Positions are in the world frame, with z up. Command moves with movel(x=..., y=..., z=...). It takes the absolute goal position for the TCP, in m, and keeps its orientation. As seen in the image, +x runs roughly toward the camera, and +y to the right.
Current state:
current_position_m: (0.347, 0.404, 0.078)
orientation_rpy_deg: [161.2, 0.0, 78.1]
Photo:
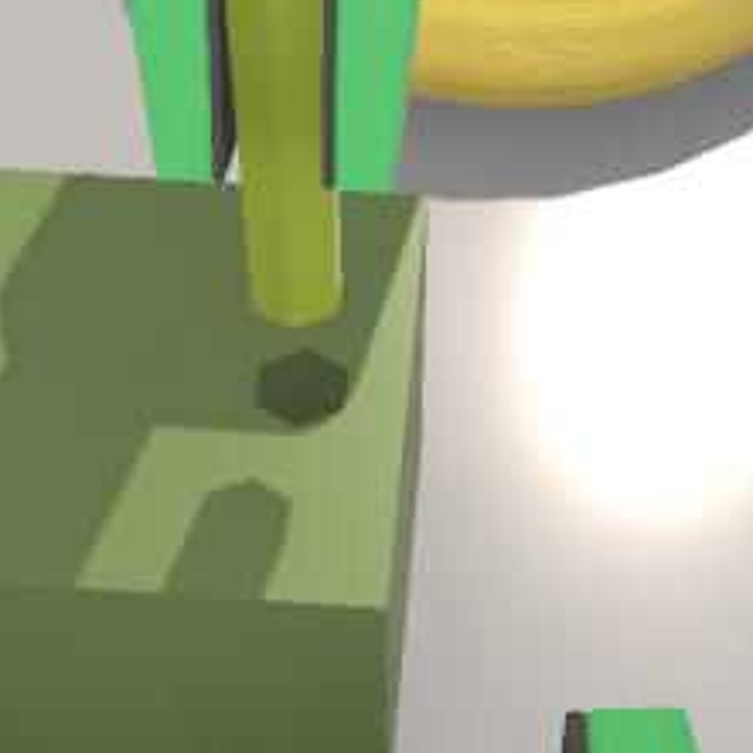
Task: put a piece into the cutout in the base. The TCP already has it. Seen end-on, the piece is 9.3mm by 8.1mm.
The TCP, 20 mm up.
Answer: movel(x=0.347, y=0.404, z=0.098)

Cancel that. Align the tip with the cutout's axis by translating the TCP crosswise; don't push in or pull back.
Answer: movel(x=0.347, y=0.404, z=0.078)
